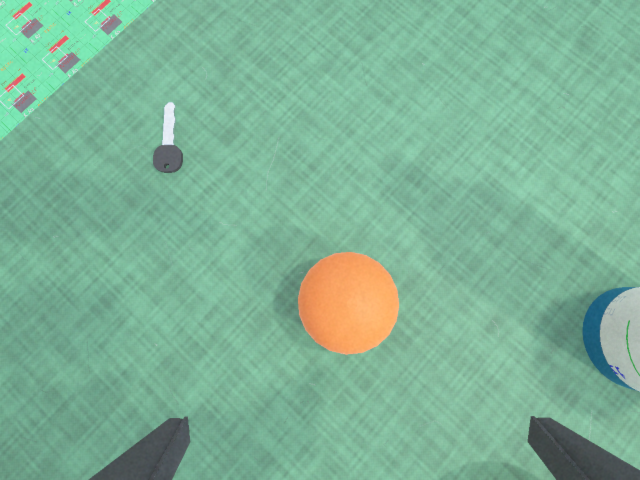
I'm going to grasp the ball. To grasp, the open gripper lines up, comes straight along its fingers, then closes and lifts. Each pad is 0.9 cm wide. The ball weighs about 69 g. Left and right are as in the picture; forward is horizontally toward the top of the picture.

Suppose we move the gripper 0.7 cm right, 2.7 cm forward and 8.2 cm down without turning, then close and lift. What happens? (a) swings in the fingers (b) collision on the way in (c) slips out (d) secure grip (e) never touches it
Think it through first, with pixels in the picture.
Open fingertips: (264, 315) and (446, 315)
Their height above the table: 5.2 cm
Way in: clear.
The fingers overlap it by 0.8 cm from their tips.
They meet a corner or a slope.
That's too steep for friction to hold.
Answer: c

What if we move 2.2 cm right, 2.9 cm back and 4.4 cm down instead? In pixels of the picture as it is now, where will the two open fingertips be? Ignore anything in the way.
(281, 464) and (525, 464)

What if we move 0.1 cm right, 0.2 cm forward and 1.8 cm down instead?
(214, 403) and (500, 402)

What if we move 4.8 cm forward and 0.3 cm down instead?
(202, 263) and (508, 261)

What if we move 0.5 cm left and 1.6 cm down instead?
(192, 410) and (484, 409)
